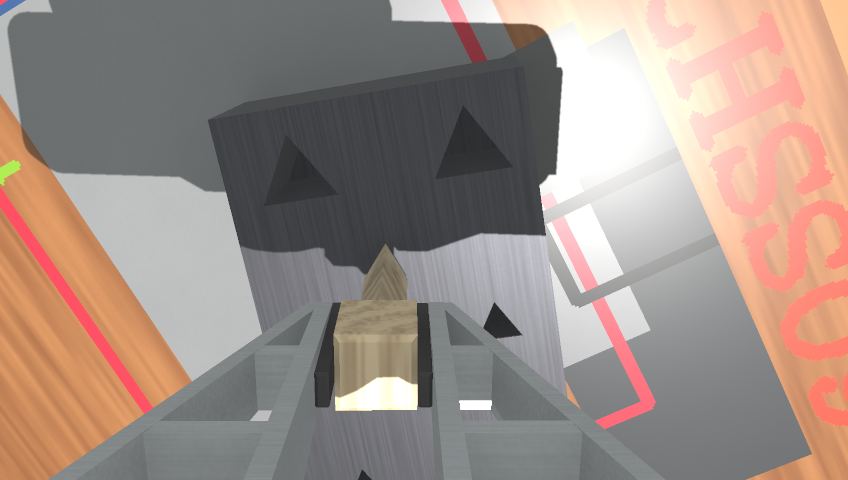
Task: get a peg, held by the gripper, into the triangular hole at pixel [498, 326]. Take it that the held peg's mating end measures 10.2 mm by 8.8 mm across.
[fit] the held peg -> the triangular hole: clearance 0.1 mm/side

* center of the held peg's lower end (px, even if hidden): x=385, y=266
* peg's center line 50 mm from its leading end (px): x=377, y=356
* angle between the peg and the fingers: 0 deg
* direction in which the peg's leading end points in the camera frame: [-0.02, -0.28, 0.96]
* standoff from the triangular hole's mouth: 1.4 mm
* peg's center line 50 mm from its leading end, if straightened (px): x=355, y=362
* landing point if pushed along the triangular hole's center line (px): x=386, y=264
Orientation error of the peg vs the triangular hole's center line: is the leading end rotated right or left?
left
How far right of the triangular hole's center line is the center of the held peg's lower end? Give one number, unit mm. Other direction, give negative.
-27.9
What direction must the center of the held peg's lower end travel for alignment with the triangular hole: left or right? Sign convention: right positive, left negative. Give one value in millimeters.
27.9
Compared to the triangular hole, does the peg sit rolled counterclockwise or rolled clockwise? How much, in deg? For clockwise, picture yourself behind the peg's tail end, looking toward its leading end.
clockwise, 10 deg
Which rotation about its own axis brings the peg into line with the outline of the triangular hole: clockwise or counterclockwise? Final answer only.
counterclockwise
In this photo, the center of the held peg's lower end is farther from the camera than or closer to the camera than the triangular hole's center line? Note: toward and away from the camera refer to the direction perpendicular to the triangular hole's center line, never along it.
closer
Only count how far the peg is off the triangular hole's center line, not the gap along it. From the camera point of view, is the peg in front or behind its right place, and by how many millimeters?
In front, 13.2 mm
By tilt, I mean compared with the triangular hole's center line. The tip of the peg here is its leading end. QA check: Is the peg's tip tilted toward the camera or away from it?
The tip is tilted 2° away from the camera.
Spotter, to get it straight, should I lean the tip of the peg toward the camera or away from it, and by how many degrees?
Toward the camera, 2°
